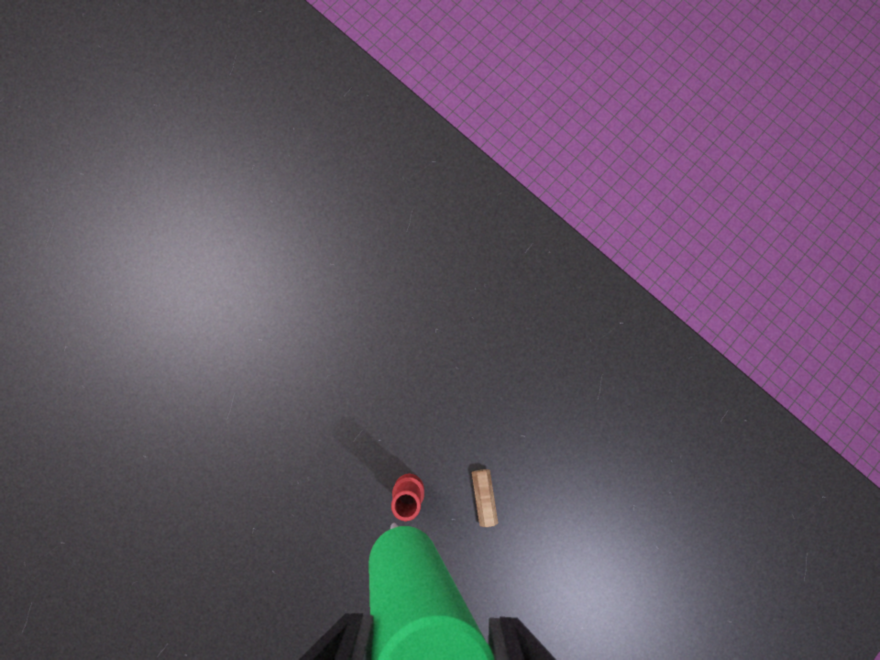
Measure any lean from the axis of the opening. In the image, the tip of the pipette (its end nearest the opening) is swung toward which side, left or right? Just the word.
left
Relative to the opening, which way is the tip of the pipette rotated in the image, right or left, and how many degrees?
Left, 6 degrees
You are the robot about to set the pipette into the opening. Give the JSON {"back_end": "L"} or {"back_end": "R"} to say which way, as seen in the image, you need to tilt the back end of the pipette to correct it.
{"back_end": "L"}
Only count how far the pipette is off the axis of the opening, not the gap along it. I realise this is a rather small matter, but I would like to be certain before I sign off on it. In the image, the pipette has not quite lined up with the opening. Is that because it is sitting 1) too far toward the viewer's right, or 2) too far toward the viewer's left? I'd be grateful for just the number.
2
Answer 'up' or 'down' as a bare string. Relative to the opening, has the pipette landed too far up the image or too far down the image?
up
